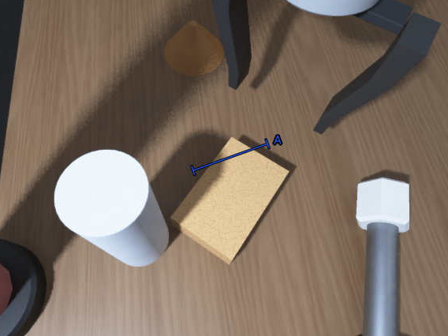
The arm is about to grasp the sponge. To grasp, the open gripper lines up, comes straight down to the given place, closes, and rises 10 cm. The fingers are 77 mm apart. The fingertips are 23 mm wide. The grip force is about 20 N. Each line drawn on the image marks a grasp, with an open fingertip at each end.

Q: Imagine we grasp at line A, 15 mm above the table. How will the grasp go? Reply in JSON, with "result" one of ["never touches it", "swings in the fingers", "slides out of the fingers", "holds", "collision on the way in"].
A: {"result": "slides out of the fingers"}
